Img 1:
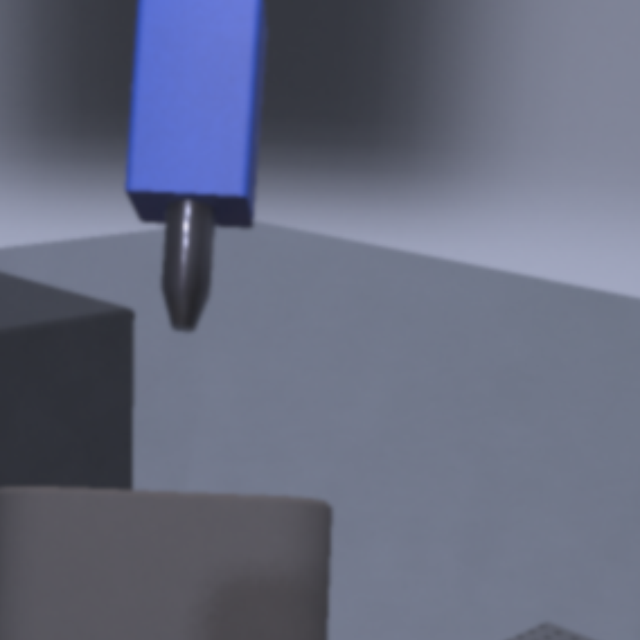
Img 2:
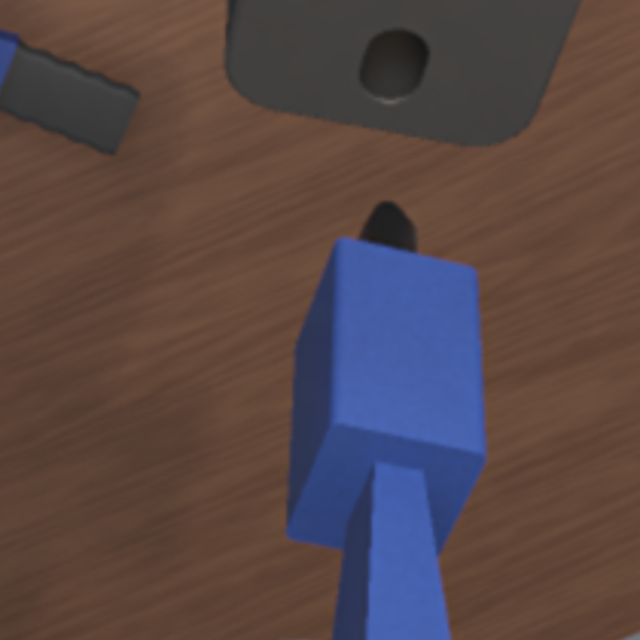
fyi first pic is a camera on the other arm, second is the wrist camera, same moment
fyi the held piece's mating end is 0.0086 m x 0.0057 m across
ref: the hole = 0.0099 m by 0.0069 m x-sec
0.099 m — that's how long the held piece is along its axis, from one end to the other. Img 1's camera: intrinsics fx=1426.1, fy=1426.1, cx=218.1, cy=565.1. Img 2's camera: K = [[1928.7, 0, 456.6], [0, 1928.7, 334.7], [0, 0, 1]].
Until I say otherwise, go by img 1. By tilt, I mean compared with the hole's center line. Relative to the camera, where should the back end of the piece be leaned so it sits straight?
Away from the camera
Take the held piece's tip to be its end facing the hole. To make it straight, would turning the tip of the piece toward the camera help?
Yes
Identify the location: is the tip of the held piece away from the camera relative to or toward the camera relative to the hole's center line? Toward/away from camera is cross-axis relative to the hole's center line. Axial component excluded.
away
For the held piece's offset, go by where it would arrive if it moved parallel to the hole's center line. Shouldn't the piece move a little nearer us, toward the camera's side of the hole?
Yes
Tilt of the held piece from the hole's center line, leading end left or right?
left
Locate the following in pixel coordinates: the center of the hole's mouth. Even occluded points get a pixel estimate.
(167, 508)
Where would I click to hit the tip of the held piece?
(183, 329)
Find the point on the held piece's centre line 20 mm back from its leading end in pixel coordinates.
(195, 161)
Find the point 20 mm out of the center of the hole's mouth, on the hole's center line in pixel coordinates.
(174, 338)
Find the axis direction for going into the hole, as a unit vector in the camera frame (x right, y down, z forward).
[-0.04, 1.00, -0.03]
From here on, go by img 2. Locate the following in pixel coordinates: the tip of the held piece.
(384, 216)
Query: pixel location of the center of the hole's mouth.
(393, 66)
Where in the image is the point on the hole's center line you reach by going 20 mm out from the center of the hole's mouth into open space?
(398, 189)
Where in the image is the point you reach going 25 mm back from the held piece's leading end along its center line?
(384, 390)
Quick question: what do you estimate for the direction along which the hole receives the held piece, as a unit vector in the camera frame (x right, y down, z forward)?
[-0.05, -0.72, 0.69]
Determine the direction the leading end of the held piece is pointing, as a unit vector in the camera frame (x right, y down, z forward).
[-0.03, -0.69, 0.72]
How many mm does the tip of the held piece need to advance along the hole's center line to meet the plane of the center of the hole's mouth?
22 mm
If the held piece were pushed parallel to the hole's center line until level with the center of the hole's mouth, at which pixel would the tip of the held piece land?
(380, 82)
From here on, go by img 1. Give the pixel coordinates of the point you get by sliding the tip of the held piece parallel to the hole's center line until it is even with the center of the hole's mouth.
(176, 510)
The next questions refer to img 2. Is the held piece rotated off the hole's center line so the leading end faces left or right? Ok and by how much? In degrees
1 degree right
